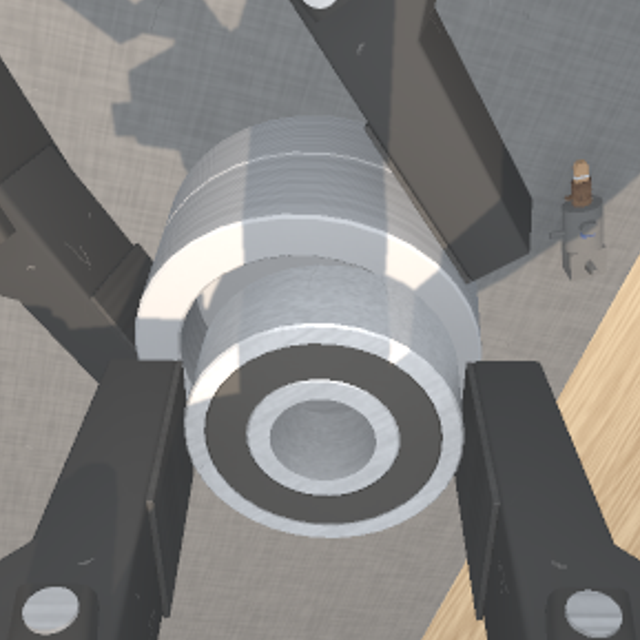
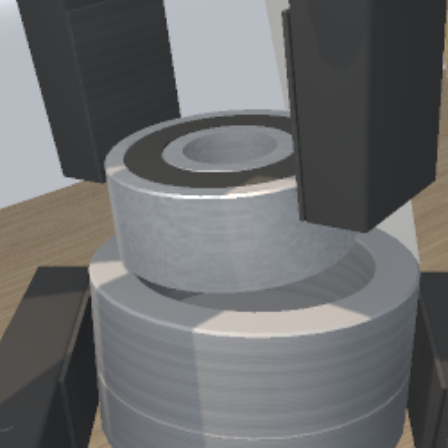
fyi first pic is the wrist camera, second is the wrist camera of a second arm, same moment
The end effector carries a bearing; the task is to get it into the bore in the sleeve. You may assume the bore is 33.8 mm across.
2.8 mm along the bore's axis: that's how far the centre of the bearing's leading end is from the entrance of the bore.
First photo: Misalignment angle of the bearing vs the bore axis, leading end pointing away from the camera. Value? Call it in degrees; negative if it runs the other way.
7

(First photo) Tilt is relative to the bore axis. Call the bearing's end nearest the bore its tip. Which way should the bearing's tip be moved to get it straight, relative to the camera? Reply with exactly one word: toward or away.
toward

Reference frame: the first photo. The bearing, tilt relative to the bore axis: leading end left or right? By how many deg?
0 degrees

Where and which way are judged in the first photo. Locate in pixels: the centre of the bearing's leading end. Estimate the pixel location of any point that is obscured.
(328, 376)

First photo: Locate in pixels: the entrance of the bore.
(306, 360)

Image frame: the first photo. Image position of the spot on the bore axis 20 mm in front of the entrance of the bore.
(292, 476)

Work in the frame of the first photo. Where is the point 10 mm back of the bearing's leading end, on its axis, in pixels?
(324, 425)

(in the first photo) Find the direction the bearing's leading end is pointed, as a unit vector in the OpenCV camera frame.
[0.06, -0.59, 0.81]

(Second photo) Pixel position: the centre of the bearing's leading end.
(237, 233)

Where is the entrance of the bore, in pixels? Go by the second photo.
(254, 256)

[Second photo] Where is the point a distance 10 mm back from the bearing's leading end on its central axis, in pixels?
(231, 166)

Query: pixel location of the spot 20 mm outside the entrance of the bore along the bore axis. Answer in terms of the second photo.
(256, 115)

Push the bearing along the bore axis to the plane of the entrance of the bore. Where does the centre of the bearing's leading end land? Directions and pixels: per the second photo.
(237, 251)

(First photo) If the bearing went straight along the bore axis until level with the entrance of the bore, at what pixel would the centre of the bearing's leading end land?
(329, 361)

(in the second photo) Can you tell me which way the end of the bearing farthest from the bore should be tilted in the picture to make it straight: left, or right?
Right
